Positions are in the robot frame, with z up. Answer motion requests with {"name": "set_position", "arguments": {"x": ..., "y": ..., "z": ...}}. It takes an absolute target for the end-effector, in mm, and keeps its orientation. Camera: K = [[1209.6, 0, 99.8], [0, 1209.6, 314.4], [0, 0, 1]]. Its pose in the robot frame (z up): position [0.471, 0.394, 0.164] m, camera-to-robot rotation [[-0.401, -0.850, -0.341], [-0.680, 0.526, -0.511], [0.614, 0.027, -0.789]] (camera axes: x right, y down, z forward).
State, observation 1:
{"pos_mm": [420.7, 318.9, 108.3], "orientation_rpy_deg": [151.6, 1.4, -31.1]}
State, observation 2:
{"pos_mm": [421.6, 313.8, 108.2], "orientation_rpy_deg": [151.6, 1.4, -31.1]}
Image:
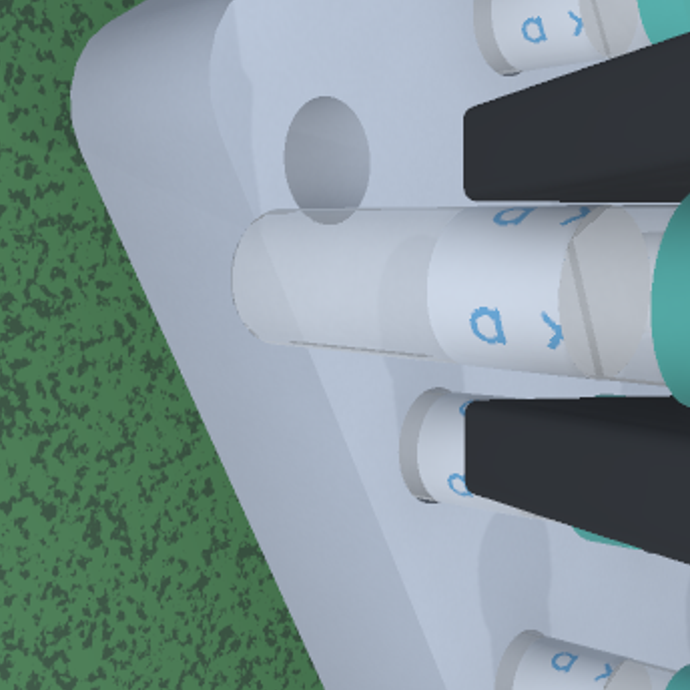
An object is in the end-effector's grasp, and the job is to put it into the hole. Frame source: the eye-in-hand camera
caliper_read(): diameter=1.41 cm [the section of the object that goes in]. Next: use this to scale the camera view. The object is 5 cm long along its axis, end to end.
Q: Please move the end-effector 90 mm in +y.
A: {"name": "set_position", "arguments": {"x": 421.6, "y": 403.8, "z": 108.2}}
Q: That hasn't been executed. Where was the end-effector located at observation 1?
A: [420.7, 318.9, 108.3]
